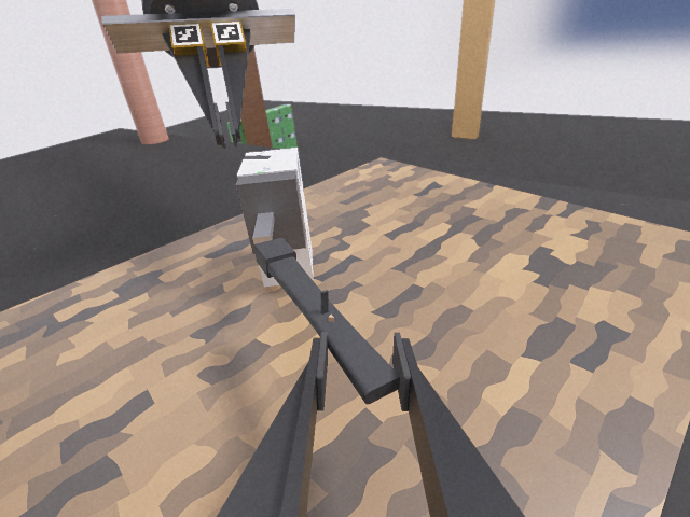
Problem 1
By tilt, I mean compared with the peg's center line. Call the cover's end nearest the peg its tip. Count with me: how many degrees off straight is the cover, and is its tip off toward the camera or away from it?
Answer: 8 degrees, away from the camera.
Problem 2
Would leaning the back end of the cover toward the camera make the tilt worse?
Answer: Yes
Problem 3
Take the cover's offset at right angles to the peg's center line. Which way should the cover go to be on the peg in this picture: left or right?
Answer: left
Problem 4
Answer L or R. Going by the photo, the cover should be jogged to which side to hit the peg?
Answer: L
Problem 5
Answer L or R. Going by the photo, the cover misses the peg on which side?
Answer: R
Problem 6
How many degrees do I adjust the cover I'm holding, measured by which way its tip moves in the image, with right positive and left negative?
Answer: 23°
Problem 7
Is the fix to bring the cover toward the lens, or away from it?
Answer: Away from the lens, 6.5 mm.
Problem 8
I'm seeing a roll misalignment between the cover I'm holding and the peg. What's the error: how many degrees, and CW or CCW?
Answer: 5° CW
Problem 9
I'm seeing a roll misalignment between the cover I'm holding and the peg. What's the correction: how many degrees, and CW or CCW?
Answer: 5° CCW
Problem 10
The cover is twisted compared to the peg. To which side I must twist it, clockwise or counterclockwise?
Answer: Counterclockwise
